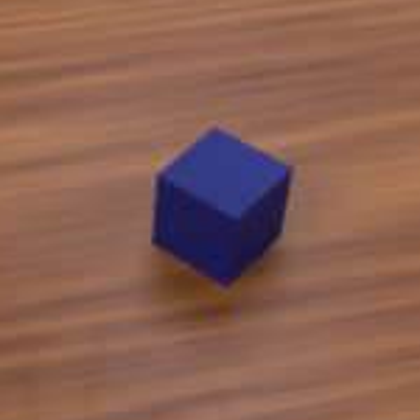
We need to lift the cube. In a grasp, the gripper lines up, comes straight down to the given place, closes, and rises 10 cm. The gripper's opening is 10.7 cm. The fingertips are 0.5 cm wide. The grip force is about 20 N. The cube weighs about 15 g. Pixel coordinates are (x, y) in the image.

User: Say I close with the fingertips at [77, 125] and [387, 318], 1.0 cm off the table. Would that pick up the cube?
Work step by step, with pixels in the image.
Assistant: Way in: clear.
The fingers overlap it by 1.6 cm from their tips.
Width at the pads: 2.5 cm
Once gripped, the pads press on it head-on.
Weight: about 15 g
Center of mass: [220, 206], 0.0 cm horizontally from the middle of where it's gripped
The pads can hold that.
Answer: Yes.
